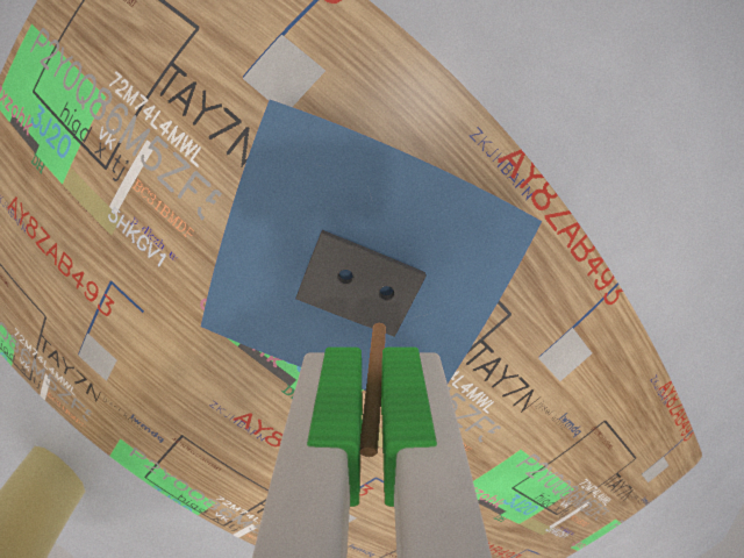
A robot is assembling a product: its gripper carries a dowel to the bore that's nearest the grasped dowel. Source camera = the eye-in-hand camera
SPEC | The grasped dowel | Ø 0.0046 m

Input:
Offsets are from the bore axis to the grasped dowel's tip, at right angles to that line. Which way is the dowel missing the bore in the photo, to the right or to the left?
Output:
It's missing it to the left.

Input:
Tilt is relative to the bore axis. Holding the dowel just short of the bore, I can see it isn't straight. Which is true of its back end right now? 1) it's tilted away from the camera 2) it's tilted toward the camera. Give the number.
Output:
1

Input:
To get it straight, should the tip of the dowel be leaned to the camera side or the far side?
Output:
Lean it 6° to the far side.

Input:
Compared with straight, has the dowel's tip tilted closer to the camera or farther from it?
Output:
Closer to the camera.

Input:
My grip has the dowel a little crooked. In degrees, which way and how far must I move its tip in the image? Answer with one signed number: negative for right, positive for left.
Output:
4°

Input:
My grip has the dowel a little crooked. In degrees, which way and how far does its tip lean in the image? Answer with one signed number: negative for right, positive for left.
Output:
-4°

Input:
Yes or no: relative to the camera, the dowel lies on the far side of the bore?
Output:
Yes

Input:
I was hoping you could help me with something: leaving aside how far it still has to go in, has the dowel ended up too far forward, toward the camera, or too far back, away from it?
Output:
back

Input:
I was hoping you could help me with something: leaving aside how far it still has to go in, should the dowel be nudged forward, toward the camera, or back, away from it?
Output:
forward
